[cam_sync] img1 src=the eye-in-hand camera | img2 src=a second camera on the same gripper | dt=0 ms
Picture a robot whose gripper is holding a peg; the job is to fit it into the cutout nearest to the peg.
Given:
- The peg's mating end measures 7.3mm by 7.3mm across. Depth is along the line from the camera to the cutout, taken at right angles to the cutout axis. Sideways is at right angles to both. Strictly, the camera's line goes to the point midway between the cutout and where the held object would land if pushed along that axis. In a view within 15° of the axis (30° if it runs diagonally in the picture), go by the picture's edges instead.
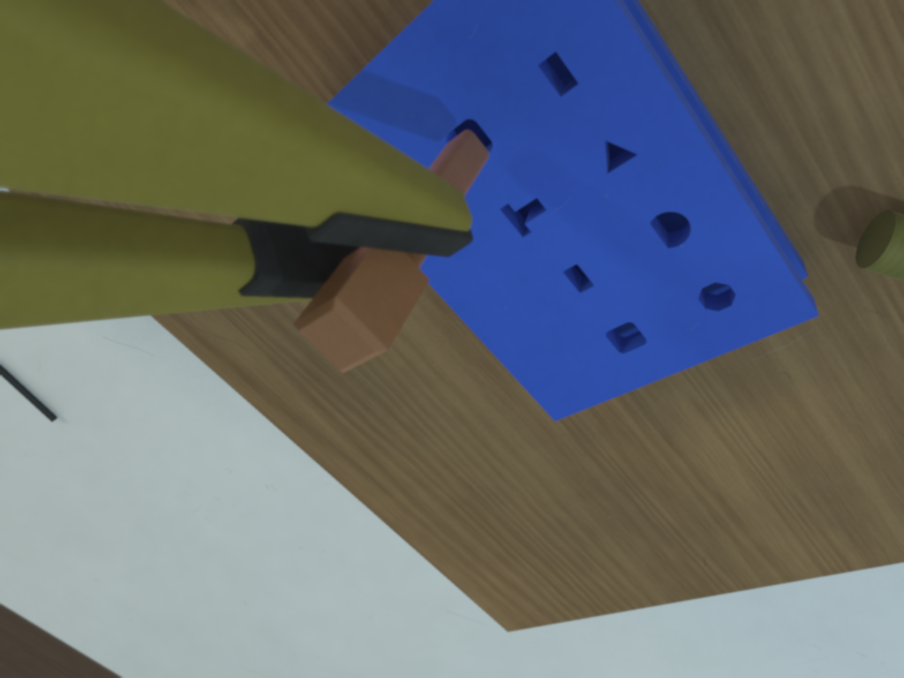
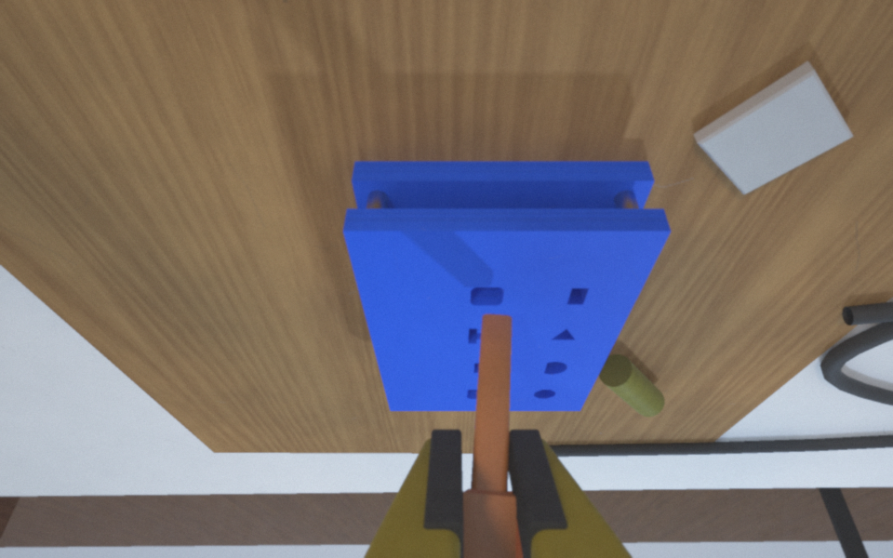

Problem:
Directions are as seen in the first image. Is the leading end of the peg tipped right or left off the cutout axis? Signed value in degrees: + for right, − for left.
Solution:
+2
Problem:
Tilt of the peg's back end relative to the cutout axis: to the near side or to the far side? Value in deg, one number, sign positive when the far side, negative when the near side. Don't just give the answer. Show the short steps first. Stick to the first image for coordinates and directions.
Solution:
If it were straight, the peg would be seen about 27° from end-on
It's seen about 31° from end-on
Its back end leans 31 - 27 = 4° to the far side, so its leading end points to the near side
Answer: +4
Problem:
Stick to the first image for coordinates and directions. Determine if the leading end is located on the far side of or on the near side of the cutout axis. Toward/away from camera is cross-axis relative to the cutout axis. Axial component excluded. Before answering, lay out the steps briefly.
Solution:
The first image: leading end at (467, 151), cutout at (469, 142)
The second image: leading end at (496, 321), cutout at (486, 296)
Let g be the gap along the axis, d the offset away from the first image's camera, and s the offset to the right in the first image
s ≈ 0.6 mm
In the first image it looks 1.5 mm out along the axis: 0.44 g + 0.9 d = 1.5
In the second image it looks 6.2 mm out along the axis: 0.83 g + 0.16 d + 0.54 s = 6.2
Solving: g = 7.5 mm, d = -2.0 mm
Answer: Near side
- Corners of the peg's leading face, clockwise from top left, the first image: (443, 146), (469, 126), (492, 155), (466, 174)
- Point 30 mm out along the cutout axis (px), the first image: (429, 209)
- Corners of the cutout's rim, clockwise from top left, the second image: (470, 287), (504, 287), (502, 305), (470, 305)
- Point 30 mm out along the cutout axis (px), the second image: (491, 410)
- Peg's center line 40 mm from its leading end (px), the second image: (488, 492)
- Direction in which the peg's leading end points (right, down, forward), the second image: [0.09, -0.80, 0.59]
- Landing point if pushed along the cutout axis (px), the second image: (495, 296)
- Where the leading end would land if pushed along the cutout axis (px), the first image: (476, 136)
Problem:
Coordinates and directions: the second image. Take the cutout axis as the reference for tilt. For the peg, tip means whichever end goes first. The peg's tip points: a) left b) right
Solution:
b
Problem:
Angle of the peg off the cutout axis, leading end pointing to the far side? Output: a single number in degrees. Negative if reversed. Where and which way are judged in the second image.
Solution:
+1
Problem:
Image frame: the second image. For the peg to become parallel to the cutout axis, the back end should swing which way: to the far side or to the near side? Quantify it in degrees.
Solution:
Far side, 1°
